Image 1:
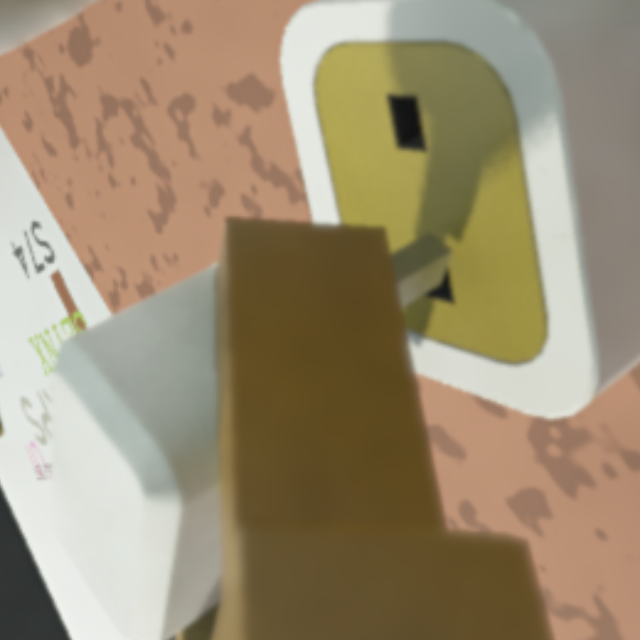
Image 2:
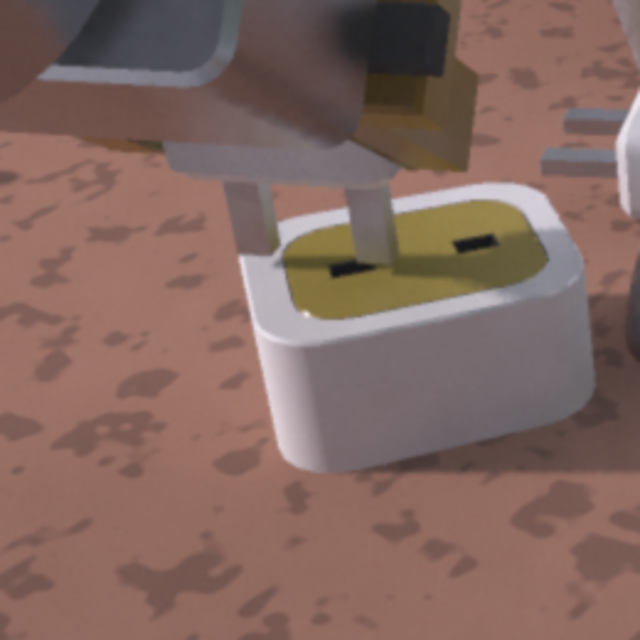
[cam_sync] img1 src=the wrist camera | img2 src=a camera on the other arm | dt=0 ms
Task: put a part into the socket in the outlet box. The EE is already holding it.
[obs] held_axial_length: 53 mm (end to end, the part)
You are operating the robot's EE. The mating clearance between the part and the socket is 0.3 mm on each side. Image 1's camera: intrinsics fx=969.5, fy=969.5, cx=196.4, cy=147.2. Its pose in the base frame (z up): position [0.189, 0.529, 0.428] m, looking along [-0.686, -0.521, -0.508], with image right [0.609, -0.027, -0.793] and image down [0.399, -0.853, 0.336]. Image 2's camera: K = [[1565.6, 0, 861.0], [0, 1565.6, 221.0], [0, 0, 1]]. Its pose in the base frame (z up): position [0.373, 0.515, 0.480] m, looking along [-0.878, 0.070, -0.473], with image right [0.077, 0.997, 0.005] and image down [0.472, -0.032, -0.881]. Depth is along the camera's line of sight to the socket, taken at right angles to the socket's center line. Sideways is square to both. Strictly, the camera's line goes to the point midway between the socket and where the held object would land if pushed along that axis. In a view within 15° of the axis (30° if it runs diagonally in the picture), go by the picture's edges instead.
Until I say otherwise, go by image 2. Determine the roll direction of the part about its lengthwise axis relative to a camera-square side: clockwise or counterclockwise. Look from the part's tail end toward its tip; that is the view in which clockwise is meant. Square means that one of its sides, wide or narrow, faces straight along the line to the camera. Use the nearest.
clockwise
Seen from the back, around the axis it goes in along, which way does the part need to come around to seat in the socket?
Counterclockwise
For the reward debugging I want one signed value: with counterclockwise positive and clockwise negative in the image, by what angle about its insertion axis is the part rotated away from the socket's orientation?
-31°
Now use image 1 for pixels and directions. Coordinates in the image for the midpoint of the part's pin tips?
[417, 310]
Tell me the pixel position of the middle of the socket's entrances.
[421, 200]
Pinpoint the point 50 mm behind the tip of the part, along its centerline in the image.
[116, 498]
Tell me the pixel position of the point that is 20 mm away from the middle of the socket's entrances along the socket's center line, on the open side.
[311, 259]
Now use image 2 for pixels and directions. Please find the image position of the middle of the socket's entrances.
[414, 255]
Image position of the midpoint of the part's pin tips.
[319, 256]
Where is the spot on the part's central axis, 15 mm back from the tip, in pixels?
[305, 180]
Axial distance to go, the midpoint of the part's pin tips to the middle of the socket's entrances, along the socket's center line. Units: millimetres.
2.3 mm
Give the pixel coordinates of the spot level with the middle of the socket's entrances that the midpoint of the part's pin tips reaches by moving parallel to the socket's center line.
[321, 267]
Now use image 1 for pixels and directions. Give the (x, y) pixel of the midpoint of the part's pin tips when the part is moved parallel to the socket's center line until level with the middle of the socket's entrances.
[428, 303]
